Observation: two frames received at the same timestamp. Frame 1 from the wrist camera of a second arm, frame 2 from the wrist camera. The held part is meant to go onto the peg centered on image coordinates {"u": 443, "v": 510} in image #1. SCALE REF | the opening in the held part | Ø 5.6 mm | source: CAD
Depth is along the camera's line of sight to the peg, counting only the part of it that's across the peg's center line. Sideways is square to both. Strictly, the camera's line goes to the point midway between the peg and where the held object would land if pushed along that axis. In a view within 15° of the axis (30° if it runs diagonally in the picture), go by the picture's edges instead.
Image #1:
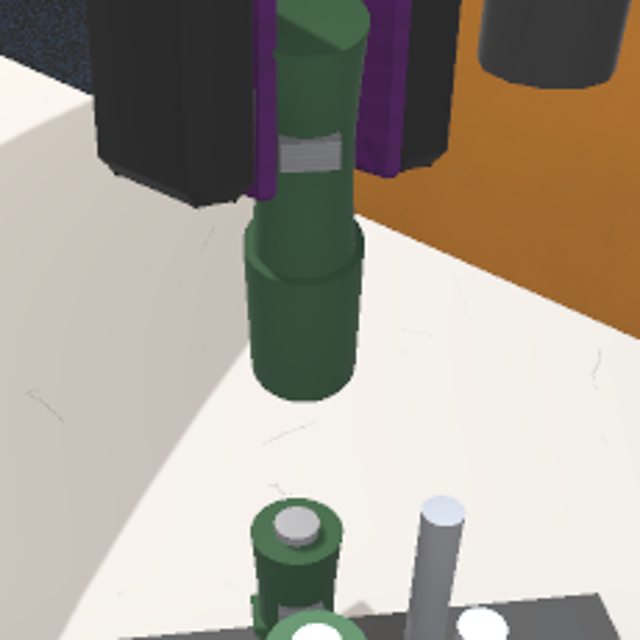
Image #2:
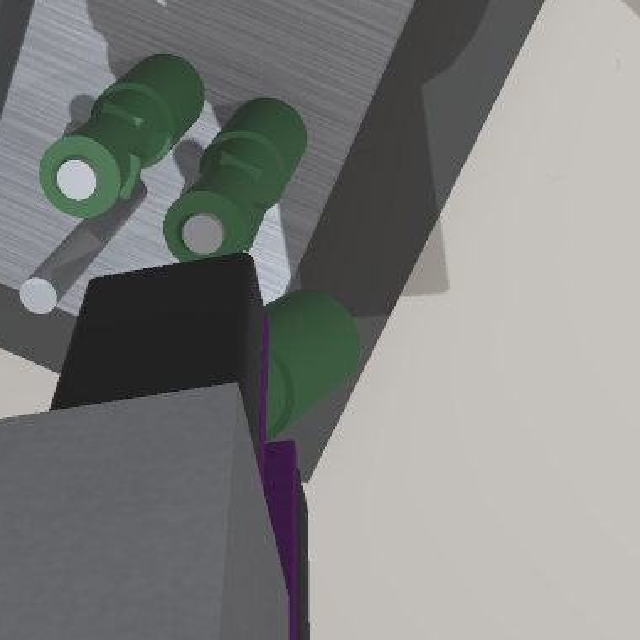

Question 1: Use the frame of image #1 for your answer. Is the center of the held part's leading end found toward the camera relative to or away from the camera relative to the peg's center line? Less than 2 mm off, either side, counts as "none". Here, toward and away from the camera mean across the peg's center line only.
away
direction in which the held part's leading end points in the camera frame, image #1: [-0.04, 0.55, 0.83]
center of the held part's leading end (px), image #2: [310, 341]

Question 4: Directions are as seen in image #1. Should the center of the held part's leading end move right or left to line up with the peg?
right
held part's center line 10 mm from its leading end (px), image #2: [277, 362]
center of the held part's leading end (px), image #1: [303, 362]
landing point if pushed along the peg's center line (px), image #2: [321, 309]

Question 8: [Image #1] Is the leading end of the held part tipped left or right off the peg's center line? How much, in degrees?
left, 1°

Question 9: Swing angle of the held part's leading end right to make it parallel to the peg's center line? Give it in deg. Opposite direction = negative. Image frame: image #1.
1
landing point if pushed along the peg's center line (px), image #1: [302, 425]
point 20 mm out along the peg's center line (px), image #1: [464, 377]
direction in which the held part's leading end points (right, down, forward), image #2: [0.46, -0.26, 0.85]

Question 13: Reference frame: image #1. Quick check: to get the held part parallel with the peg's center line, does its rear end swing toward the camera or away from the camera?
away

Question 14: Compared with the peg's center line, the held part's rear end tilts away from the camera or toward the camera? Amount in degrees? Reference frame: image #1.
toward, 16°
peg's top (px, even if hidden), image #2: [157, 348]
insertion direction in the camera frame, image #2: [0.24, -0.42, 0.88]
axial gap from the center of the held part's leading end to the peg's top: 10.4 mm
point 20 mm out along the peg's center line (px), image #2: [117, 415]
